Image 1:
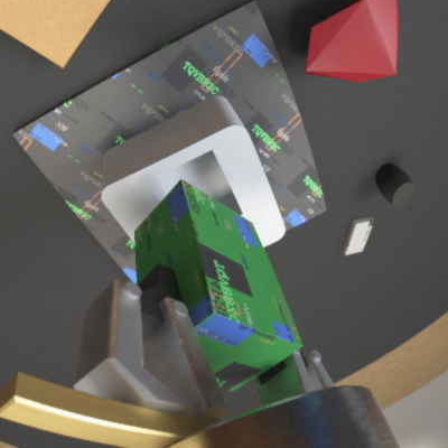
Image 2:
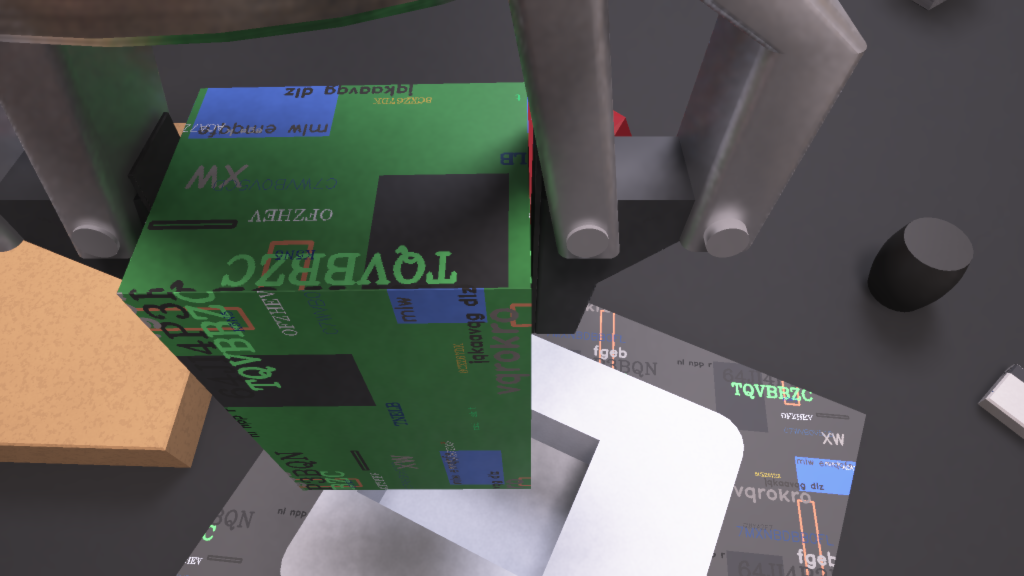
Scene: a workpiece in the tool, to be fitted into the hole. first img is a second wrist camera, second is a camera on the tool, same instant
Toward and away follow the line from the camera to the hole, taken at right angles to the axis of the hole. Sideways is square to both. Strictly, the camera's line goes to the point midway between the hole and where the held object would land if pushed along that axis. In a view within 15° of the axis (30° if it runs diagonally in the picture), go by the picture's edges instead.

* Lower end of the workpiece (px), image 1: [195, 227]
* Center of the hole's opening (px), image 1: [197, 198]
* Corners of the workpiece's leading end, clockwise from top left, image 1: [180, 178], [252, 222], [205, 267], [134, 231]
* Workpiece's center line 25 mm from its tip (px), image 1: [205, 269]
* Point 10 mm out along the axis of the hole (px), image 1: [200, 211]
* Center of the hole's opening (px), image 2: [480, 465]
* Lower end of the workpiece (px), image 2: [423, 409]
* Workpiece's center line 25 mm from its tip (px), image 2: [401, 345]
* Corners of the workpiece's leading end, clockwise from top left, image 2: [329, 340], [528, 337], [531, 488], [302, 490]
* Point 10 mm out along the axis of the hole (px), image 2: [478, 451]
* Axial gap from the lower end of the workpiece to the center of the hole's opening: 29.4 mm
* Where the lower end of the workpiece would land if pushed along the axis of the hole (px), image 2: [439, 455]
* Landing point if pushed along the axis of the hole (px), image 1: [185, 187]
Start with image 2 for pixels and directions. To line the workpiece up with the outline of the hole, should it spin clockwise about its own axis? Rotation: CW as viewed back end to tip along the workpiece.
Yes
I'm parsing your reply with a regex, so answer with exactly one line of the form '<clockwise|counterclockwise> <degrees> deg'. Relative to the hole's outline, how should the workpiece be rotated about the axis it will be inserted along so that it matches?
clockwise 26 deg
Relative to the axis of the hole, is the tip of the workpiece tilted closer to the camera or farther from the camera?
Closer
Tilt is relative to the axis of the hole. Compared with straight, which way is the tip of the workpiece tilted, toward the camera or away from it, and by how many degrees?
Toward the camera, 3°
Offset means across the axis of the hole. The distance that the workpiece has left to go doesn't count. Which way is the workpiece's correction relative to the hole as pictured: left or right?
Right
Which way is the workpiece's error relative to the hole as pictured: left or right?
Left
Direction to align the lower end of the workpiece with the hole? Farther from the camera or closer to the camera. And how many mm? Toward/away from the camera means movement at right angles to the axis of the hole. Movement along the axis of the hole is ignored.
4.9 mm closer
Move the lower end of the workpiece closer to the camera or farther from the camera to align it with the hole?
Closer
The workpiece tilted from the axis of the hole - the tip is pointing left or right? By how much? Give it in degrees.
0 degrees
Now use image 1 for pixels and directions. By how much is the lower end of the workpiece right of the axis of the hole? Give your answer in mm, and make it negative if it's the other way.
-4.2
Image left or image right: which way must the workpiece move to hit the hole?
Image right
